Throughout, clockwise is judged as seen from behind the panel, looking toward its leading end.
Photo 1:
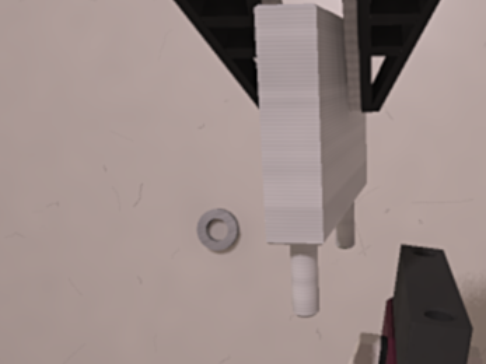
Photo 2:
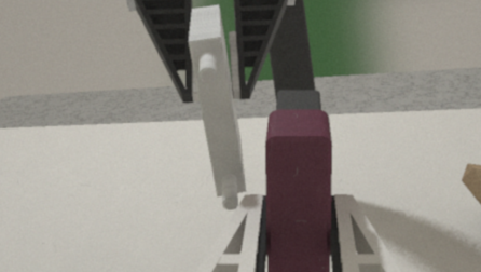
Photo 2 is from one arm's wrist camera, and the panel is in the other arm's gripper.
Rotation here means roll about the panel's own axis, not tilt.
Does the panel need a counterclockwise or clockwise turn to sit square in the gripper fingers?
counterclockwise
